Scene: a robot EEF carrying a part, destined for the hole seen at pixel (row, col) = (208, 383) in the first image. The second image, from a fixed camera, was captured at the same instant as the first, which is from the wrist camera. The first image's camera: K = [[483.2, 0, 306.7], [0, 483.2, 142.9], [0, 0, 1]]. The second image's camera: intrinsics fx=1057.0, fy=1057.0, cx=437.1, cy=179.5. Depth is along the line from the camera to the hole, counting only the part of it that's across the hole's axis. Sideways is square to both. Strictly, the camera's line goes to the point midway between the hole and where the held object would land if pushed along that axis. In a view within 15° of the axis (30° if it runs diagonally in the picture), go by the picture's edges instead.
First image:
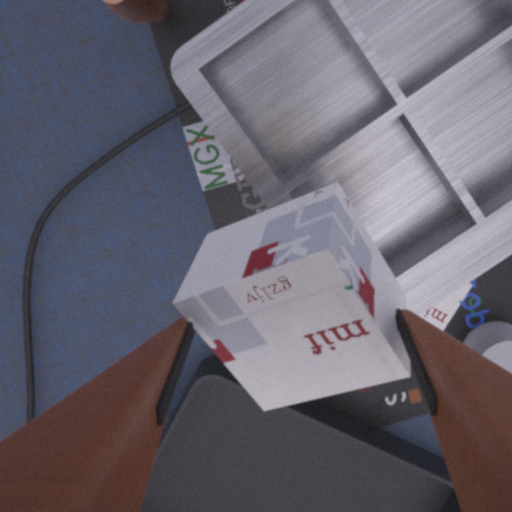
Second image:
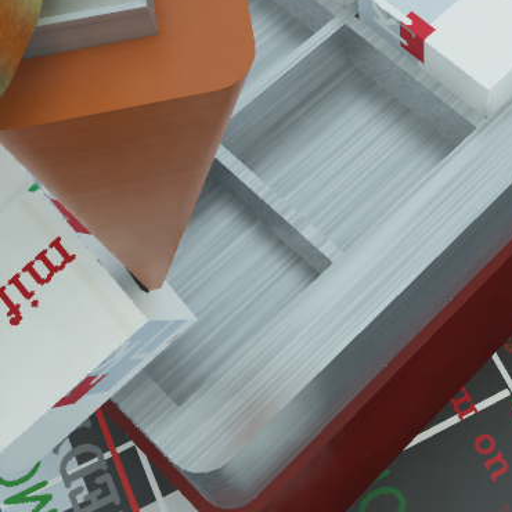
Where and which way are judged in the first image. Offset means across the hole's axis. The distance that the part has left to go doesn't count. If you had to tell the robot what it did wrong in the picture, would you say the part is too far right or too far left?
I'd say it's too far left.
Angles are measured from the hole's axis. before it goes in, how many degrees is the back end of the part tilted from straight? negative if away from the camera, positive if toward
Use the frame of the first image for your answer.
-15°
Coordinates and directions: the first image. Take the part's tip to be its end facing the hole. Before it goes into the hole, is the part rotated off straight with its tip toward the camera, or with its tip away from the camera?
It's rotated with its tip toward the camera.
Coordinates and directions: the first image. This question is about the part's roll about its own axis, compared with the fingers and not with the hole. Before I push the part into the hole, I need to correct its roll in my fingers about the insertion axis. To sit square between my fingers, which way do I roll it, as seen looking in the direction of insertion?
Clockwise
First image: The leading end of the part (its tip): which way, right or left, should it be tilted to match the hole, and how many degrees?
Left, 16°
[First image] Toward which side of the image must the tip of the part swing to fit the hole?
Left
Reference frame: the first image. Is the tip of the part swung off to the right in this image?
Yes.
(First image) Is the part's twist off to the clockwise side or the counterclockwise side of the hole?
clockwise
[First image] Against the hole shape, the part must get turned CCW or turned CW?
CCW
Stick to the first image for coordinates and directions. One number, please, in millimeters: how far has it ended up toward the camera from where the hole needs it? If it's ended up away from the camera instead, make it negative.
-2 mm
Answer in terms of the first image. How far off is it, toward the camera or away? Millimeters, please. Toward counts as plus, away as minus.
-2 mm
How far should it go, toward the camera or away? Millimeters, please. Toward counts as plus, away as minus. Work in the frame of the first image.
+2 mm
